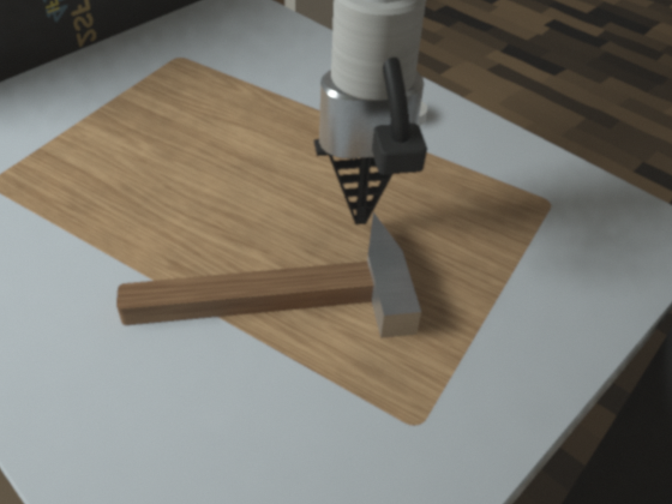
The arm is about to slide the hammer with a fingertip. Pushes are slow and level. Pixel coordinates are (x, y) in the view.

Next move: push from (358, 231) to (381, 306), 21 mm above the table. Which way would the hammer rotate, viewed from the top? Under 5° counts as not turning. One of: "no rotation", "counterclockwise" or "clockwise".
counterclockwise
